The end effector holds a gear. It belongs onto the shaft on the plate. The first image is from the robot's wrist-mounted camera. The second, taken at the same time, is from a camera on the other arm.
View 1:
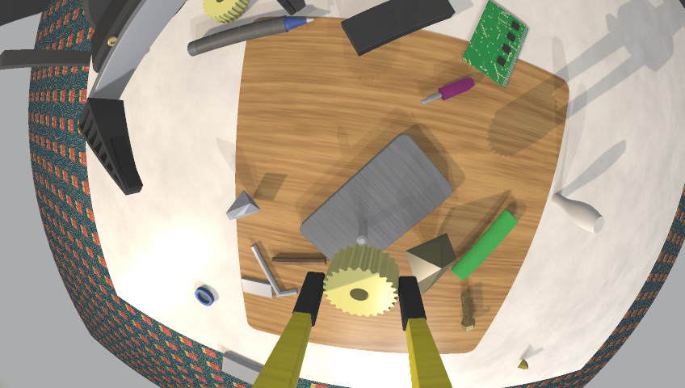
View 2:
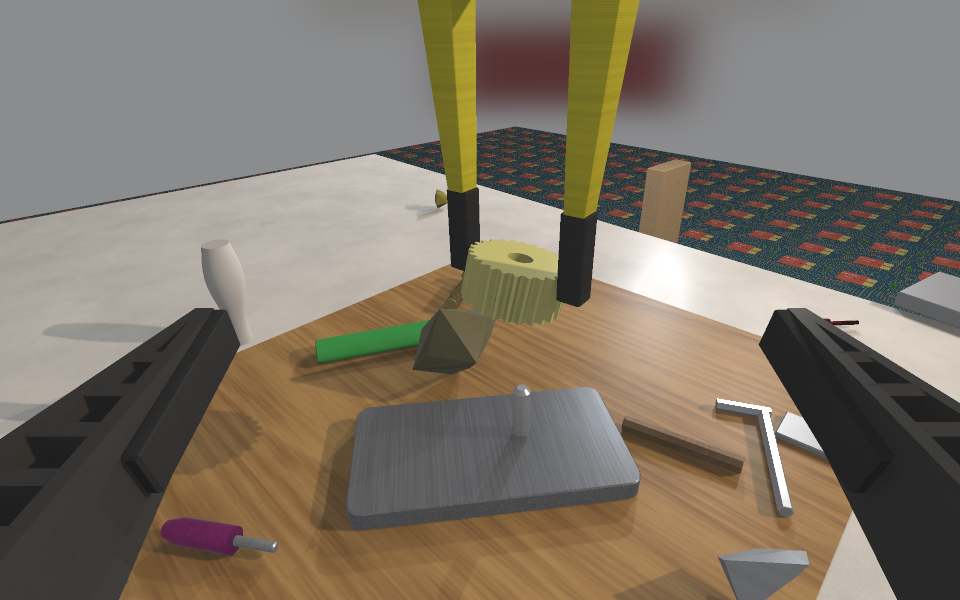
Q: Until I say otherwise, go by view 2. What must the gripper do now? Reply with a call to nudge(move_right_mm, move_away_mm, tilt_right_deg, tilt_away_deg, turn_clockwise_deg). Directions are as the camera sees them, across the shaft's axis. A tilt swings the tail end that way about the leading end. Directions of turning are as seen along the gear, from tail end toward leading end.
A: nudge(5.3, 3.2, -11, -4, 0)
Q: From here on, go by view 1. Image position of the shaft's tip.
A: (361, 241)
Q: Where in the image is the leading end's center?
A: (364, 270)
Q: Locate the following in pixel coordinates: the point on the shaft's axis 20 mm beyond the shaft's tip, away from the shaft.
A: (361, 255)
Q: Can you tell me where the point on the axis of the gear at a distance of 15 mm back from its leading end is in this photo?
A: (360, 289)
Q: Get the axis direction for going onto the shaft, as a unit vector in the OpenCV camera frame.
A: [0.07, -0.29, 0.95]
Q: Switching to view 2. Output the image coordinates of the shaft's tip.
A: (521, 387)
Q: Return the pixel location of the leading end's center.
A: (510, 300)
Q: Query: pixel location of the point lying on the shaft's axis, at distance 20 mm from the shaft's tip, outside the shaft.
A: (522, 350)
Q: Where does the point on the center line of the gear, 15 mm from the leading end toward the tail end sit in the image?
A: (518, 267)
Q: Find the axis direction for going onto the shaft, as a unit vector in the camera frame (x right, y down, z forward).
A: [0.02, 0.88, 0.47]
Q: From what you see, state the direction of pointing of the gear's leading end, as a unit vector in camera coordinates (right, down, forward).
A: [-0.17, 0.89, 0.42]
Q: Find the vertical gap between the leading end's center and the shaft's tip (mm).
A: 46.3 mm
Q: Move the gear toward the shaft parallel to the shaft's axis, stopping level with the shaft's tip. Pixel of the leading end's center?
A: (509, 391)
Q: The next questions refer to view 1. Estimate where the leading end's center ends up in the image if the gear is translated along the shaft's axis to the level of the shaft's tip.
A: (365, 235)
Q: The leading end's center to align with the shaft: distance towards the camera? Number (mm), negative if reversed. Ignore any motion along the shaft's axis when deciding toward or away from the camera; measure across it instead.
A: -5.6
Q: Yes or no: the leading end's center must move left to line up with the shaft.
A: Yes
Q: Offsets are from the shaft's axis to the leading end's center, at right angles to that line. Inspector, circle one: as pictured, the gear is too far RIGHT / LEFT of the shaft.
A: Right
